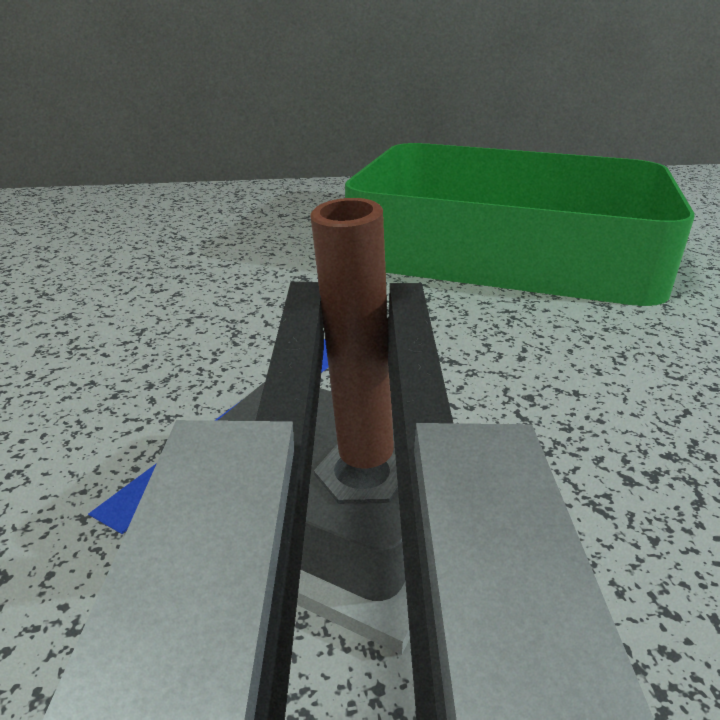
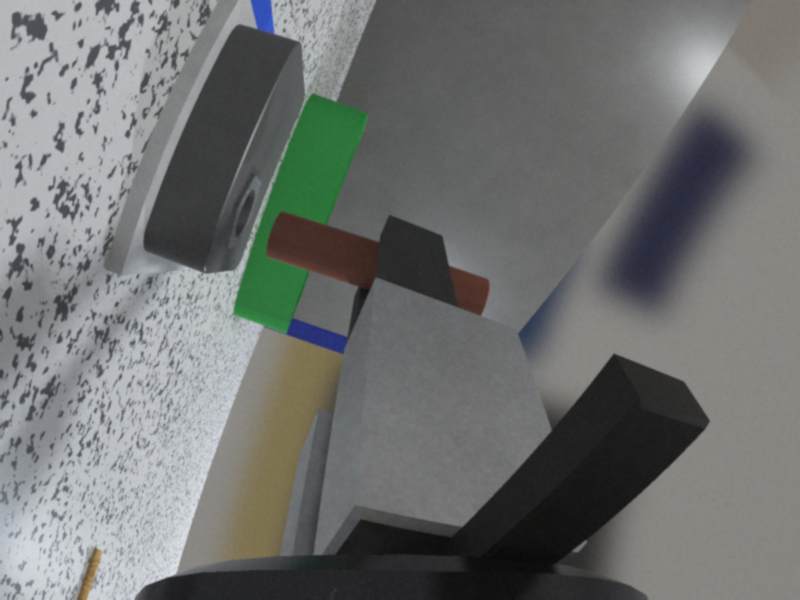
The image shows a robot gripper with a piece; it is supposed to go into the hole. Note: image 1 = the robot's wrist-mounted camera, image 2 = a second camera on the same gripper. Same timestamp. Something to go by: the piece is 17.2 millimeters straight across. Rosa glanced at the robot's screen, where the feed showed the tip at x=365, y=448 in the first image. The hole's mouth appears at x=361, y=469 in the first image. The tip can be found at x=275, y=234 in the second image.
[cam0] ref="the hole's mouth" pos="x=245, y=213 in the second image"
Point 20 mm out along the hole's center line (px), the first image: x=362, y=420
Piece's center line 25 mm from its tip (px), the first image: x=360, y=384
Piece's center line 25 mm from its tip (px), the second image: x=342, y=255
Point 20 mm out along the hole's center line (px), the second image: x=295, y=231
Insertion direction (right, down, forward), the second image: [-0.92, -0.33, -0.19]
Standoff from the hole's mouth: 13.9 mm
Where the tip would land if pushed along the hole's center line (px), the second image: x=239, y=221
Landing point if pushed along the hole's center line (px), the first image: x=365, y=482

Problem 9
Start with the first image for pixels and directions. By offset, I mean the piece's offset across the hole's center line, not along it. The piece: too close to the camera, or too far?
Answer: Too close

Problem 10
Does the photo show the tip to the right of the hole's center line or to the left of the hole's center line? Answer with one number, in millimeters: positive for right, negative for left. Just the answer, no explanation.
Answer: 1.1

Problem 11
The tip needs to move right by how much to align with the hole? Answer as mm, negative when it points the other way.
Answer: -1.1

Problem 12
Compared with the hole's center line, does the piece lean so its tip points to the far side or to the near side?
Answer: Far side

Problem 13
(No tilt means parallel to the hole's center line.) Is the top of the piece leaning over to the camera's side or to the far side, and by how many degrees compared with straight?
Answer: To the camera's side, 5 degrees.

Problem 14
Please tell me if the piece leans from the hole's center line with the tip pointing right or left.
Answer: Right
